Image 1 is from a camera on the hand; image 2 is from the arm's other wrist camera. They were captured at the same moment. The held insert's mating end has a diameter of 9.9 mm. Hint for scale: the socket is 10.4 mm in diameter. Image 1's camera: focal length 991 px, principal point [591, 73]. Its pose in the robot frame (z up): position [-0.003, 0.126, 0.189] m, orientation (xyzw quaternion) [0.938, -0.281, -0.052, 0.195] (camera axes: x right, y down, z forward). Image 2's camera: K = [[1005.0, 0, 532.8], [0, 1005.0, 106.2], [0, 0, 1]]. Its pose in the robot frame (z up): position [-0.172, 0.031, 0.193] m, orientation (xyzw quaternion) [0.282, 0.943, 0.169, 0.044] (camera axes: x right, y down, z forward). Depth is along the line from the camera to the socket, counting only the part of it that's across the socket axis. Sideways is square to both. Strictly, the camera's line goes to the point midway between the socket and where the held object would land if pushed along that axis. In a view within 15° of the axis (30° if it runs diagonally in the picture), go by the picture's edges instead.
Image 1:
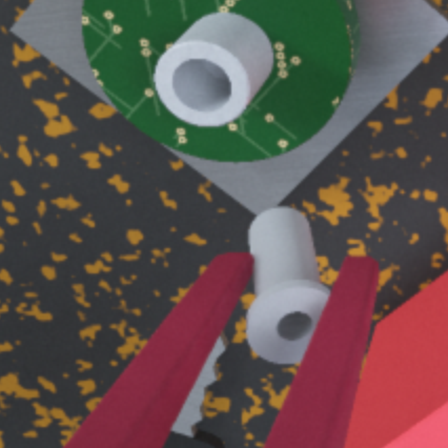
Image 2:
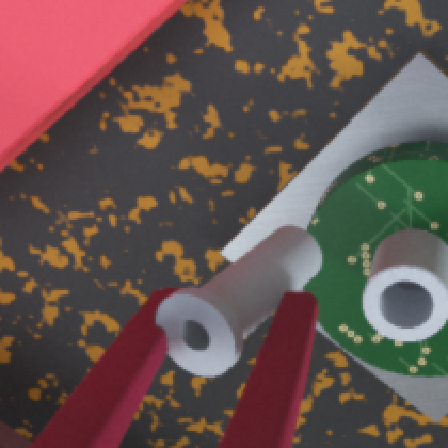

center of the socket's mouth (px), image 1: [201, 85]
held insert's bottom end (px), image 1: [279, 232]
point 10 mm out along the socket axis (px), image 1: [181, 109]
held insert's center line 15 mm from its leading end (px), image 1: [287, 281]
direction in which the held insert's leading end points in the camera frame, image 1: [-0.35, -0.38, 0.86]
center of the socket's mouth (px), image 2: [406, 304]
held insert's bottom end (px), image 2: [295, 252]
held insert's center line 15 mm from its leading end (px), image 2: [243, 296]
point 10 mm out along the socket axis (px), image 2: [400, 334]
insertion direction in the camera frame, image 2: [-0.01, -0.34, 0.94]
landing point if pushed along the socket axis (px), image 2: [314, 208]
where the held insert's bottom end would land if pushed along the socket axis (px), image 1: [304, 184]
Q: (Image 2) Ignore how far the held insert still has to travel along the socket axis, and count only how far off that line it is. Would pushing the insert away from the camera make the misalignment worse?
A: No
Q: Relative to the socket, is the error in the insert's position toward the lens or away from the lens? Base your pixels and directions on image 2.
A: Toward the lens
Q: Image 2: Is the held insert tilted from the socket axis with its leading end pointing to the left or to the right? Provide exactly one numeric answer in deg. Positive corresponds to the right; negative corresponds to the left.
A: 19
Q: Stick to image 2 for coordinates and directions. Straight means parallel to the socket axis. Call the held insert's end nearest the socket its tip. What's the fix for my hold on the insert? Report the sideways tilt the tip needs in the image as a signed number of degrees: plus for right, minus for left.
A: -19°
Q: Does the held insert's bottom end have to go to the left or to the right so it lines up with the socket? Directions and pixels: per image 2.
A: right
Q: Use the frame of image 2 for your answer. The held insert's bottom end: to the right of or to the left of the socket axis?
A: left
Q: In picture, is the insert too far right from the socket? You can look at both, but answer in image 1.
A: Yes
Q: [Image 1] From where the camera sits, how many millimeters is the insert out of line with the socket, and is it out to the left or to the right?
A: 25 mm, to the right
